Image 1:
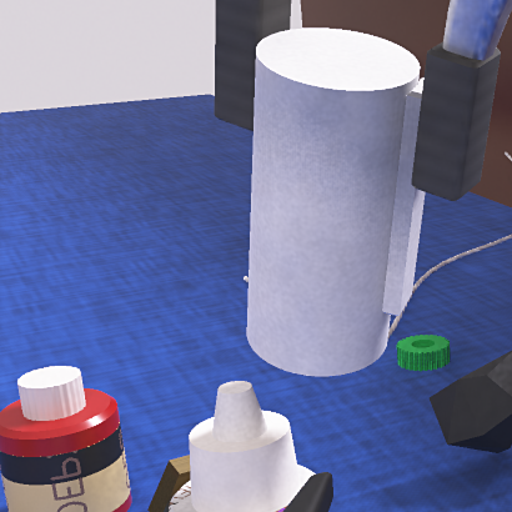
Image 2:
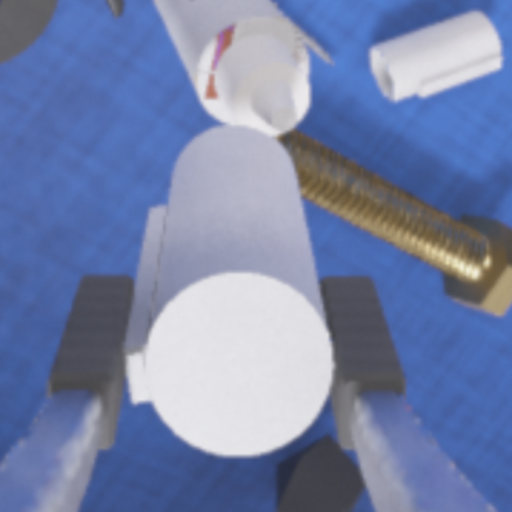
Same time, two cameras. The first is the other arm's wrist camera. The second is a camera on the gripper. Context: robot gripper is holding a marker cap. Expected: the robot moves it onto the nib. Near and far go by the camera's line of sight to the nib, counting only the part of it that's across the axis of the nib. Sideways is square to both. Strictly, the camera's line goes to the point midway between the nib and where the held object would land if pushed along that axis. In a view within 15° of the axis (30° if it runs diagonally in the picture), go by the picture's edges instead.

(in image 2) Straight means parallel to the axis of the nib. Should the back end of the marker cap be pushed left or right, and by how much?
Right, 9°
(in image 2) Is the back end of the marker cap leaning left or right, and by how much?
Left, 9°
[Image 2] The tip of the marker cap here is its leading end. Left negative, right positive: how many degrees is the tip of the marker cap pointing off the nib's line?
9°
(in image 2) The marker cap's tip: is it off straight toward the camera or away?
Away, by 15°.
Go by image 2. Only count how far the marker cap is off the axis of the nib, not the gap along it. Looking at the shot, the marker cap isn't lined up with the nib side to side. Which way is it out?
Left
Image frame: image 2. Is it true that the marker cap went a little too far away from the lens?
Yes
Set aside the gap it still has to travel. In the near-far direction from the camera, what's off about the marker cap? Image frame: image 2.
It's too far from the camera.
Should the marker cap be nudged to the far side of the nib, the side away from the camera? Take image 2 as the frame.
No
